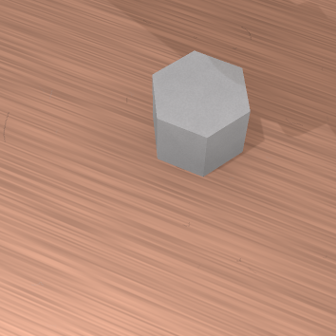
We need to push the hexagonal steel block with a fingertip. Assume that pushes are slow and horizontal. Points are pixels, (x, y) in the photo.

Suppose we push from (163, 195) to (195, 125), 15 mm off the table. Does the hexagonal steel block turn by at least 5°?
No
